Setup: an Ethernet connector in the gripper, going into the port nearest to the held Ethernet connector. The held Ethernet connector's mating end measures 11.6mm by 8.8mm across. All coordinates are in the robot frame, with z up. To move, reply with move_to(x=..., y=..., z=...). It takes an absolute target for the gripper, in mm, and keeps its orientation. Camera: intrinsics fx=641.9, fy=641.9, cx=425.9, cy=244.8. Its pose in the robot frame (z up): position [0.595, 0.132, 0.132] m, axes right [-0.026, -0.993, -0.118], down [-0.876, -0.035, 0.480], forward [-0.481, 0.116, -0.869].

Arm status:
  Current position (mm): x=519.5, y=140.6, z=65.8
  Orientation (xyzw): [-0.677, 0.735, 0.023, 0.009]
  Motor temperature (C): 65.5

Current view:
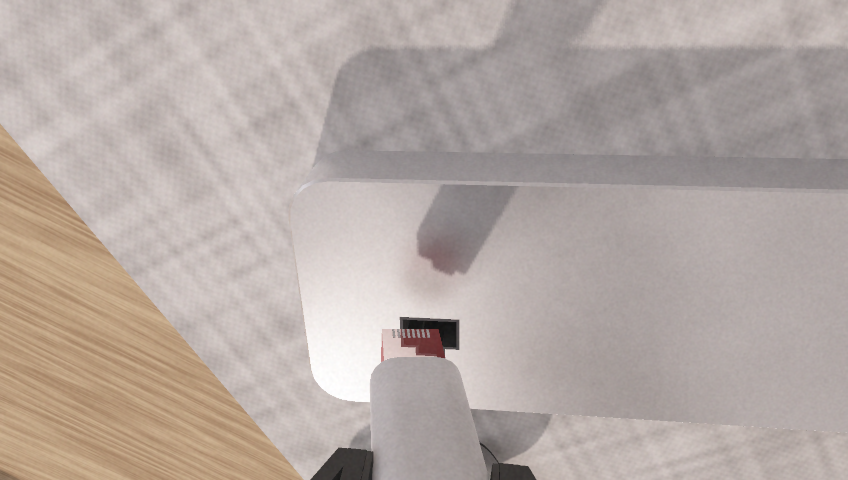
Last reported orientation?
[-0.677, 0.735, 0.023, 0.009]

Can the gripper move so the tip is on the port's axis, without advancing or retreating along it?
move_to(x=514.0, y=137.7, z=65.8)
